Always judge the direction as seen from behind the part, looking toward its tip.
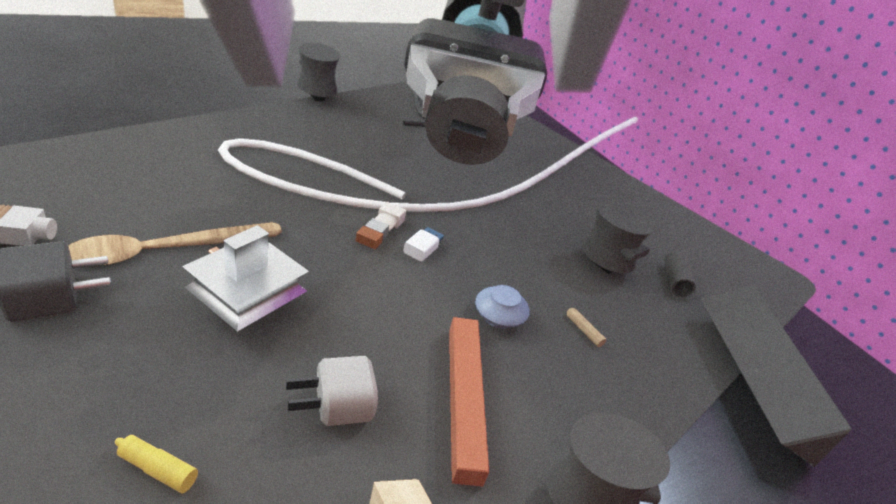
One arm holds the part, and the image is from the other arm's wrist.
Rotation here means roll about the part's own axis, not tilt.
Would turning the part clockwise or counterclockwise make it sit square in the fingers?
Clockwise
